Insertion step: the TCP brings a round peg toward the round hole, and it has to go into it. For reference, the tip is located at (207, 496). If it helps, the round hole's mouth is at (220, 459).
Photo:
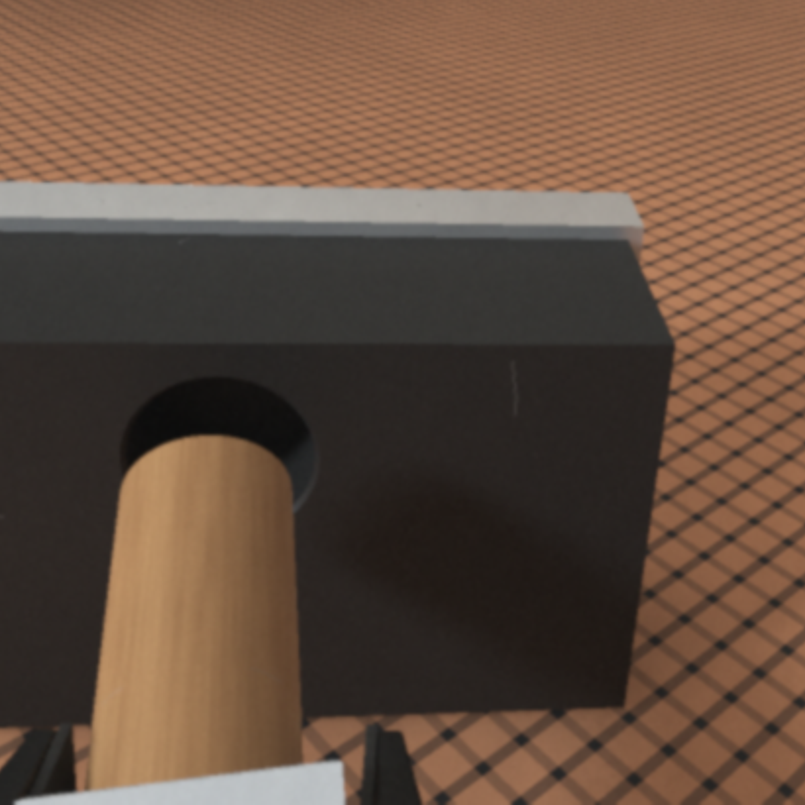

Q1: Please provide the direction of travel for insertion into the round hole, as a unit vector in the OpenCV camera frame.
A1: [-0.09, -0.41, 0.91]
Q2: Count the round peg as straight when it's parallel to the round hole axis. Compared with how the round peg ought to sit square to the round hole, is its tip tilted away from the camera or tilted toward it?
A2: Toward it
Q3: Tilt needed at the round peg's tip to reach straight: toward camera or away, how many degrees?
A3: Away, 8°
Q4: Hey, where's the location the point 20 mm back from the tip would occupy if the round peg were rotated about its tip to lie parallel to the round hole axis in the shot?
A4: (182, 609)
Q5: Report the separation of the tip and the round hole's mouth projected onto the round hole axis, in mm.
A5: 14.9
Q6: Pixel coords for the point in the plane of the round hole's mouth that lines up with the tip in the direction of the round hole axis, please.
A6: (222, 427)
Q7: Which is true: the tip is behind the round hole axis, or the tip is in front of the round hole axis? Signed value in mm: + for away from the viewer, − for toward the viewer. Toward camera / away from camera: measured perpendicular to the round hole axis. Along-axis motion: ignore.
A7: -5.4
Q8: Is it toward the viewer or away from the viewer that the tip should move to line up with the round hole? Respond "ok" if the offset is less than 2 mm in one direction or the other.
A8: away
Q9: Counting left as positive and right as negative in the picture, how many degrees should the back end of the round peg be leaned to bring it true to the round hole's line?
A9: 7°
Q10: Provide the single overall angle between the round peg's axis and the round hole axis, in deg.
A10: 11
